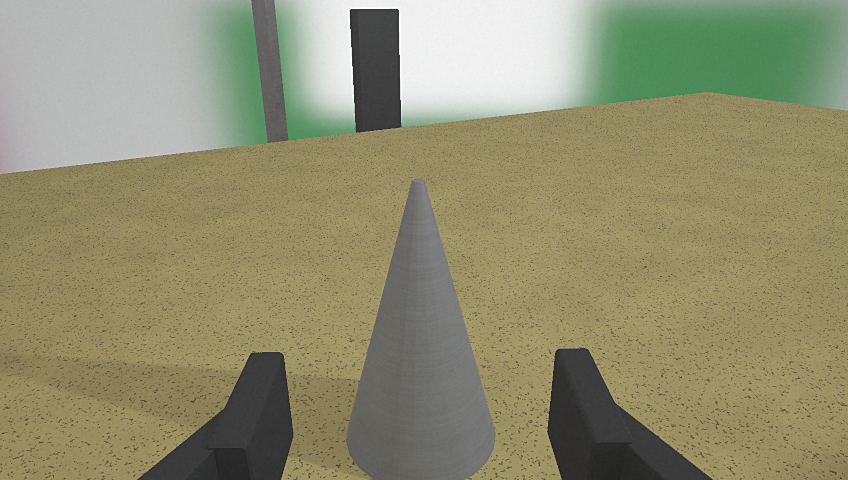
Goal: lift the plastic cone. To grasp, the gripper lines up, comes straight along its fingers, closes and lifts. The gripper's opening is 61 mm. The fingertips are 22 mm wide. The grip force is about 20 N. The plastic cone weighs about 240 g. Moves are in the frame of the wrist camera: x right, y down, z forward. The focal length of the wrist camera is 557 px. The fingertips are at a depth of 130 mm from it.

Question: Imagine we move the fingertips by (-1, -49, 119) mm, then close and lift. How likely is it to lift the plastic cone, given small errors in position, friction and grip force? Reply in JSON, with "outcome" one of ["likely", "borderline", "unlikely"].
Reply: {"outcome": "unlikely"}

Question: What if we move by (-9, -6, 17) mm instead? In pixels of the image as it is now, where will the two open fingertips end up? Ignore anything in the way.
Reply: (270, 354) and (501, 351)

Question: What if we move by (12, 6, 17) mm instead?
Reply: (349, 401) and (581, 398)

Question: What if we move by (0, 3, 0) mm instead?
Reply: (289, 409) and (550, 405)
